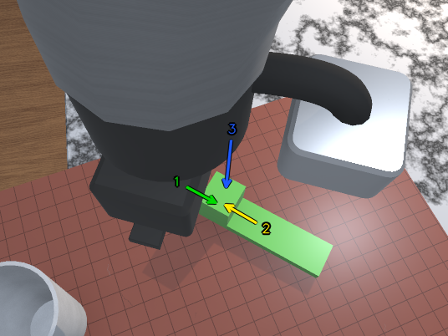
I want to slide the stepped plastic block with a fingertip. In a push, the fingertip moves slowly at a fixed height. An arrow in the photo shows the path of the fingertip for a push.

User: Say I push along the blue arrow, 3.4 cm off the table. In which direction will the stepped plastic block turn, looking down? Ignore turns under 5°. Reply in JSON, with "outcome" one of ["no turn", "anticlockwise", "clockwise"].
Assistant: {"outcome": "anticlockwise"}
